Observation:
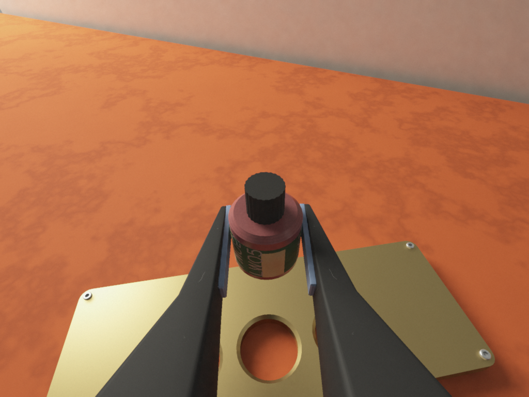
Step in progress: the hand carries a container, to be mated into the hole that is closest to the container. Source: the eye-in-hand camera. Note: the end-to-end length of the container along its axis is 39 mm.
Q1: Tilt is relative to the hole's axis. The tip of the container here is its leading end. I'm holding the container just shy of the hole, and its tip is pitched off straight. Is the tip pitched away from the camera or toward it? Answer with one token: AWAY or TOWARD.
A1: AWAY
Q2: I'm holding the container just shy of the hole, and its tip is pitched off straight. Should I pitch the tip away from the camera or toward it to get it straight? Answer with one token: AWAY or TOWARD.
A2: TOWARD
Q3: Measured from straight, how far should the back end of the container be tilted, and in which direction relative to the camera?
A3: 3.6°, away from the camera
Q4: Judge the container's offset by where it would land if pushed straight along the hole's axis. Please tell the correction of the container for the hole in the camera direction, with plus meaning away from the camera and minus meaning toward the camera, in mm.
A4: -8.1 mm
